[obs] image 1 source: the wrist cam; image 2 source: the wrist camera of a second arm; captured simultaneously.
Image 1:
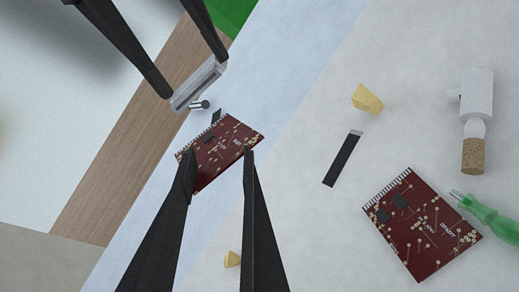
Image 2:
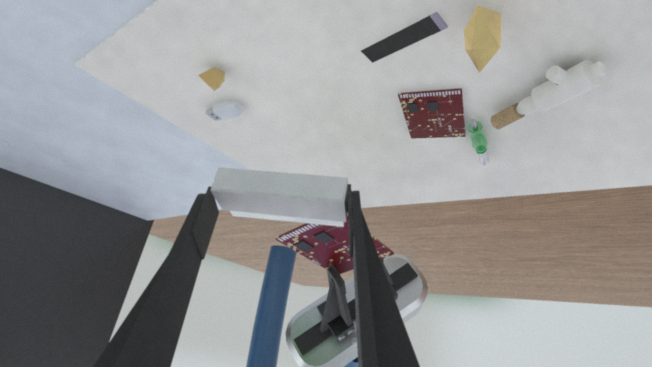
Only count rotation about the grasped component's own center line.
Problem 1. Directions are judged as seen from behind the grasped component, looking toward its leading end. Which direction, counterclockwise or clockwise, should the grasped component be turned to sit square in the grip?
clockwise

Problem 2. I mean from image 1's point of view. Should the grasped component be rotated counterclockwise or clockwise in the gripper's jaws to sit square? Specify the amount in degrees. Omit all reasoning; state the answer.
32° clockwise

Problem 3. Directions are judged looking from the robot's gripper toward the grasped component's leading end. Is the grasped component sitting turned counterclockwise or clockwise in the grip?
counterclockwise

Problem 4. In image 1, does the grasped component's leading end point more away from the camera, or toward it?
away
